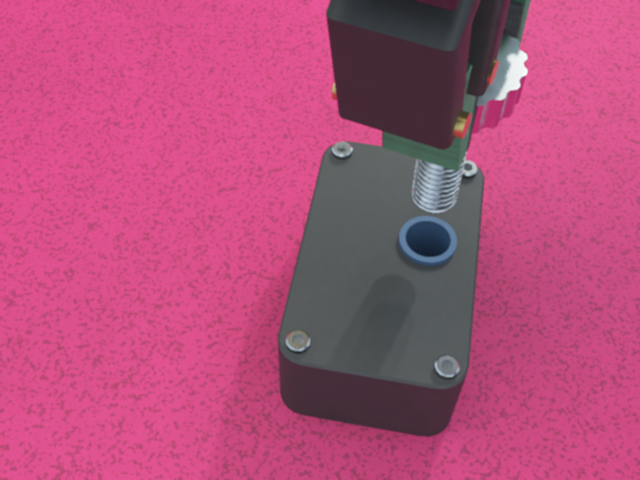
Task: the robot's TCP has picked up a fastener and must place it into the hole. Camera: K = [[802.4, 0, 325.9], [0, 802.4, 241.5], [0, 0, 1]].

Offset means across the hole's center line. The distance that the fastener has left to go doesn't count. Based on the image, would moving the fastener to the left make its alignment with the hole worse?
Yes
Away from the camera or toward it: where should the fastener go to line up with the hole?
Toward it
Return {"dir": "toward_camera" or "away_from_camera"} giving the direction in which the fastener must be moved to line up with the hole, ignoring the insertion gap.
{"dir": "toward_camera"}
